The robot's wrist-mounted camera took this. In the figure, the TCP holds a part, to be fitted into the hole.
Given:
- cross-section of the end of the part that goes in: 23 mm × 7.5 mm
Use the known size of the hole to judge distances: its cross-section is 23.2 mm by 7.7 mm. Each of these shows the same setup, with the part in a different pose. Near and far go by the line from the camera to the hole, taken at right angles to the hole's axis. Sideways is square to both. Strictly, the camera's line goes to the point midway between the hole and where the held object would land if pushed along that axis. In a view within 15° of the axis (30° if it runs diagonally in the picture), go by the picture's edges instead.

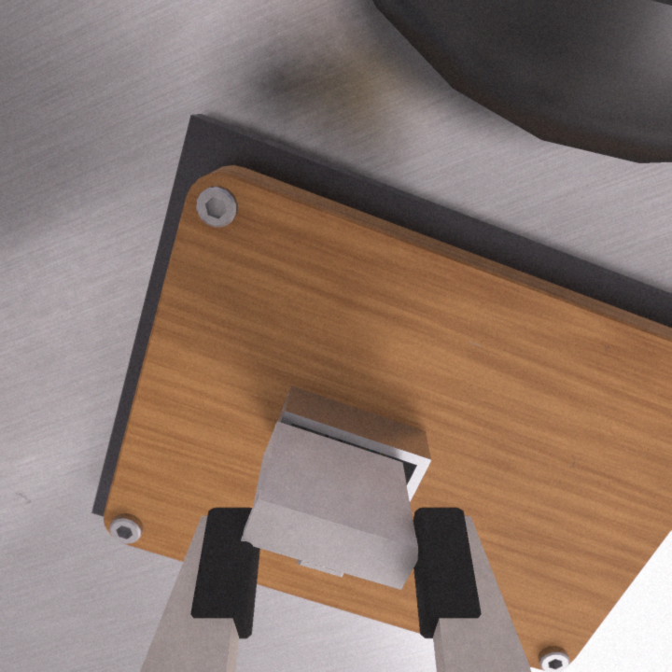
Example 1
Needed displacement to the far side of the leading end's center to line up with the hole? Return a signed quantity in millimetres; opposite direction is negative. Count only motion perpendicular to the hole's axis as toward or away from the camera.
+0.9
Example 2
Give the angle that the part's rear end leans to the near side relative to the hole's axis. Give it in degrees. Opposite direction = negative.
-1
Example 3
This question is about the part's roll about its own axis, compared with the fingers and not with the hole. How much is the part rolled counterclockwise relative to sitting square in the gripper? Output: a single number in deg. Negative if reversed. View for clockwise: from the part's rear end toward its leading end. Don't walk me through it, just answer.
-21
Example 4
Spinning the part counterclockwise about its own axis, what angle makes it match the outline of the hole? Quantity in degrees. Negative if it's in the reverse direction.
+1
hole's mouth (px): (347, 461)
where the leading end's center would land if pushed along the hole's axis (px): (333, 456)
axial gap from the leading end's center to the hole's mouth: 0.6 mm

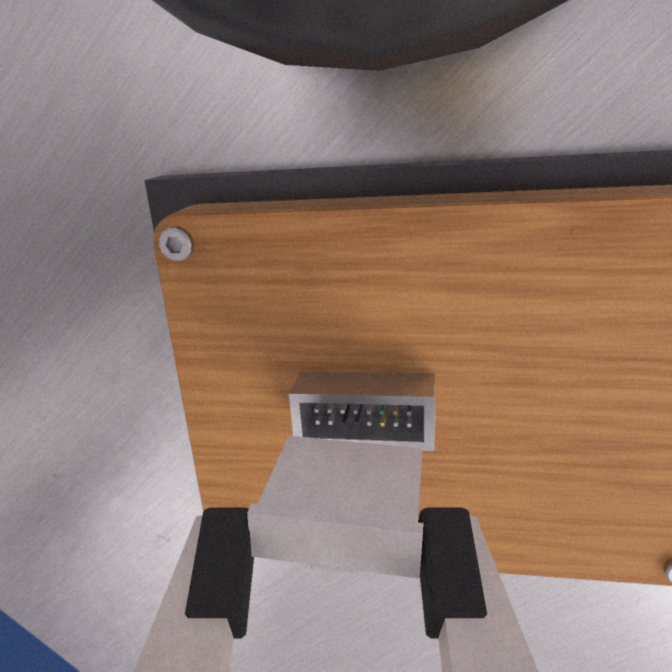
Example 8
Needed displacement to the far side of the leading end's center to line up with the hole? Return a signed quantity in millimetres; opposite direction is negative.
-1.9
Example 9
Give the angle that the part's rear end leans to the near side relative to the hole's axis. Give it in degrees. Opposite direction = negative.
0
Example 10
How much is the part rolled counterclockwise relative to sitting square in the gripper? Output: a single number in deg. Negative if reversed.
0
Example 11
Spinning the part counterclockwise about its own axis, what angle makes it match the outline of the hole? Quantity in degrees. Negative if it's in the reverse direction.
+4
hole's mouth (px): (361, 422)
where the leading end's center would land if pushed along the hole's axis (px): (361, 431)
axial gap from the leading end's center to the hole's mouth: 9.2 mm

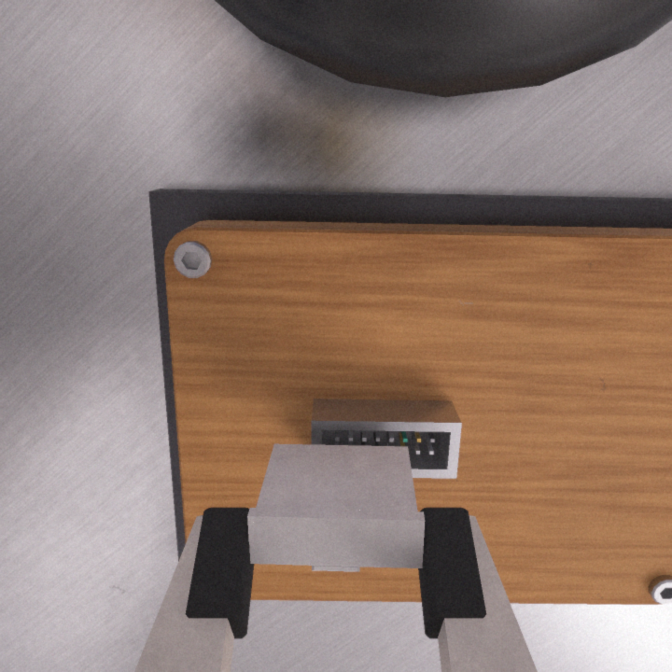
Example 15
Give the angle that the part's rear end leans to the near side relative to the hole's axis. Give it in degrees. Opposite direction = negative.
0
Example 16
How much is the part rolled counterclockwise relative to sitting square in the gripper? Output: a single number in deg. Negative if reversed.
0
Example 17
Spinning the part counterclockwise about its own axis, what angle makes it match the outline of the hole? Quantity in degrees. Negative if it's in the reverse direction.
-1
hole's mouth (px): (385, 450)
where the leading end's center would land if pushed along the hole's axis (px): (340, 451)
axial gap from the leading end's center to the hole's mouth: 4.3 mm

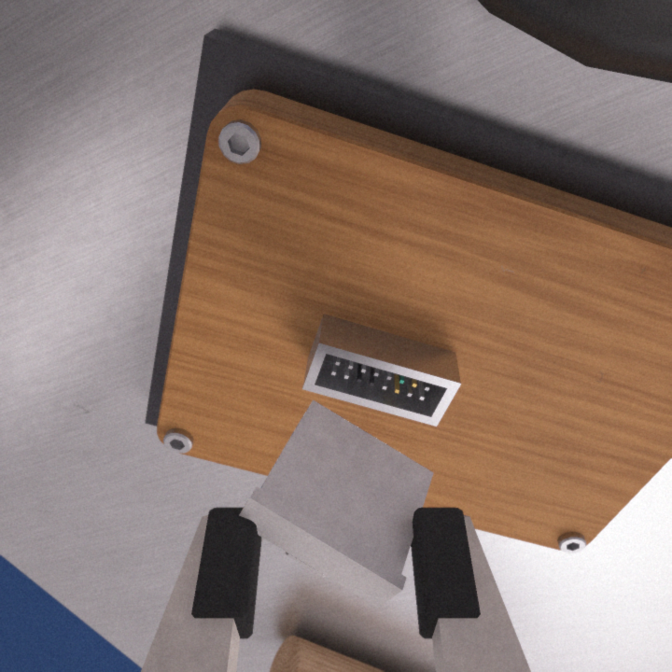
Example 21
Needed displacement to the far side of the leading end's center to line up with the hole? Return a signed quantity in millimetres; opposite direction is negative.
-2.2
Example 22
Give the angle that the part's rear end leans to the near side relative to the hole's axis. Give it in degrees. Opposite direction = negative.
-3
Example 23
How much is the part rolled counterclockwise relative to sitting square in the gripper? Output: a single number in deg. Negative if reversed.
-23
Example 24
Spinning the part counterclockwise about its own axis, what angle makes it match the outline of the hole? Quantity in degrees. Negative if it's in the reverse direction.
+7
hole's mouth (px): (380, 386)
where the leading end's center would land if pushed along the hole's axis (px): (366, 395)
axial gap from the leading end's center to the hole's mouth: 13.0 mm

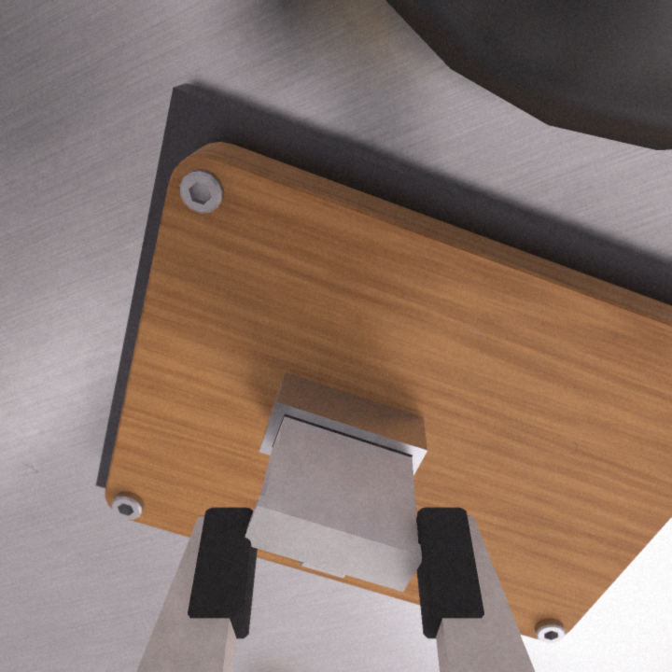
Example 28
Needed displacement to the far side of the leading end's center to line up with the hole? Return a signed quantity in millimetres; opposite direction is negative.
-0.1
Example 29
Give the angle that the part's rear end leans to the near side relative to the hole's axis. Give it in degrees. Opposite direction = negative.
0
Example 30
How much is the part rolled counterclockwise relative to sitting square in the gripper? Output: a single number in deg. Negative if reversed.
-19
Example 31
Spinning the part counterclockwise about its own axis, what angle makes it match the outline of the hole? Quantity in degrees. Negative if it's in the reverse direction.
0
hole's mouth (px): (342, 451)
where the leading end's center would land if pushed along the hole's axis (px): (341, 451)
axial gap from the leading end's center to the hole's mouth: 0.2 mm

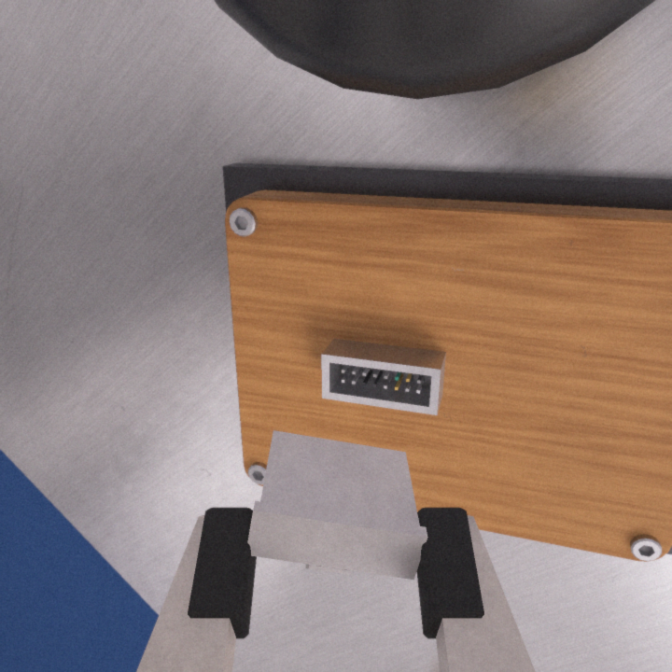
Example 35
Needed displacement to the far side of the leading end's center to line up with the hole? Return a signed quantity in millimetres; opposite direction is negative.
+1.9
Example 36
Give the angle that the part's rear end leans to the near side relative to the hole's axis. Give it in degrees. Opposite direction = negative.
+7
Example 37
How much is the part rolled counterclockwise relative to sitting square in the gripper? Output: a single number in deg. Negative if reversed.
-11
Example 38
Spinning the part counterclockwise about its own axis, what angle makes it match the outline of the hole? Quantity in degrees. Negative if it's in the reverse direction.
+11
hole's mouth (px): (378, 384)
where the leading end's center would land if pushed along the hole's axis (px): (378, 376)
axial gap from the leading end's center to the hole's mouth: 32.6 mm

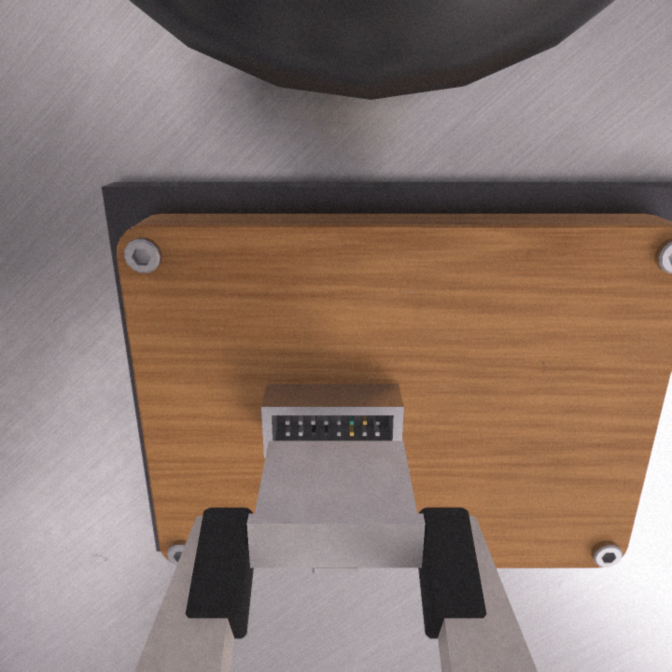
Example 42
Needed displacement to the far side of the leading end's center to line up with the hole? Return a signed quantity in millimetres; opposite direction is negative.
+1.7
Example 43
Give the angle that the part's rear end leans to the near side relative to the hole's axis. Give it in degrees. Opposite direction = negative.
0
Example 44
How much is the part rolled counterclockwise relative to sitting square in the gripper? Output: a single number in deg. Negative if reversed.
0
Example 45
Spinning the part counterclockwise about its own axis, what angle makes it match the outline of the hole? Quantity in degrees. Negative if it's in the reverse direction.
0
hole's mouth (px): (332, 432)
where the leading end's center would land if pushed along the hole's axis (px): (336, 425)
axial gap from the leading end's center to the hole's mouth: 10.9 mm

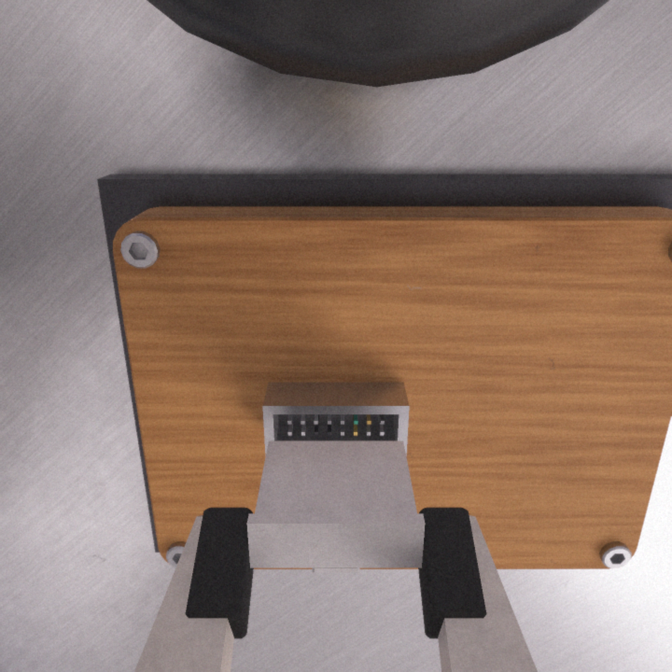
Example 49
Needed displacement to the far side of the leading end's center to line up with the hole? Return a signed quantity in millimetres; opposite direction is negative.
0.0
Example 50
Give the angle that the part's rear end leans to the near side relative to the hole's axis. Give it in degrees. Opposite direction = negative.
0
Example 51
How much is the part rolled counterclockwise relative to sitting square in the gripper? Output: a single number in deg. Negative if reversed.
0
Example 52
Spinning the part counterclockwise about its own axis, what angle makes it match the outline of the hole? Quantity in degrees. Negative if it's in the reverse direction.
0
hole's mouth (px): (336, 432)
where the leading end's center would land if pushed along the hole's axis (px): (336, 432)
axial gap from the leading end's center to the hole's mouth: 8.3 mm
